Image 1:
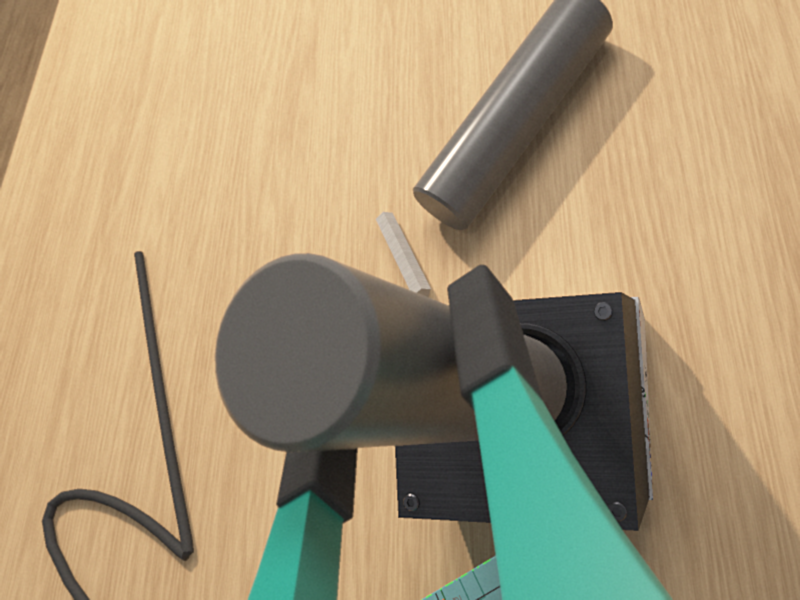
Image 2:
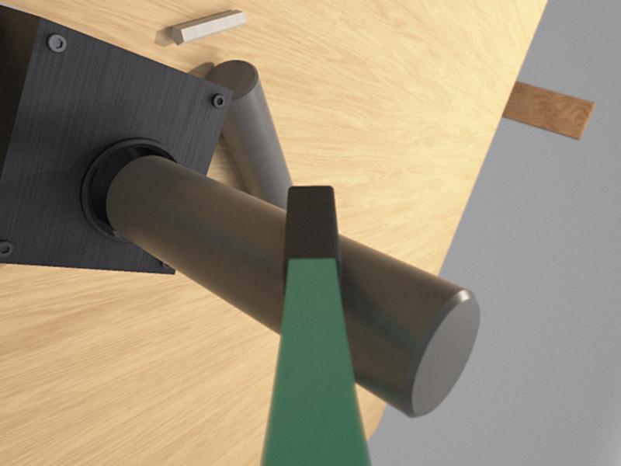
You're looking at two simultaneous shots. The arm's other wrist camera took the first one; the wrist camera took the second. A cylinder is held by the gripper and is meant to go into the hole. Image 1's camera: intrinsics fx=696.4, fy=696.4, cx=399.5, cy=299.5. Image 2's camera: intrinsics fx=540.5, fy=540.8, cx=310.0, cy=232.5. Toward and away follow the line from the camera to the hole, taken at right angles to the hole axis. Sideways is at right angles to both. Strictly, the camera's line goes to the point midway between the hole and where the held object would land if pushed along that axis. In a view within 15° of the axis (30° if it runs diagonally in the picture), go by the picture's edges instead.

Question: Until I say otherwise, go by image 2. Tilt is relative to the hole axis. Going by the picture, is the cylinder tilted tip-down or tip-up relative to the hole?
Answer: tip-down
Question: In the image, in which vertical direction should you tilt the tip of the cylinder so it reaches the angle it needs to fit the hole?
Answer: Up
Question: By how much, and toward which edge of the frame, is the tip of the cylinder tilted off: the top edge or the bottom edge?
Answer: 5° toward the bottom edge
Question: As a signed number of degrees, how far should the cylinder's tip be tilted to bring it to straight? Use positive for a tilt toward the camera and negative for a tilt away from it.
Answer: -5°
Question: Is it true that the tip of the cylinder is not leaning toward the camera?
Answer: No
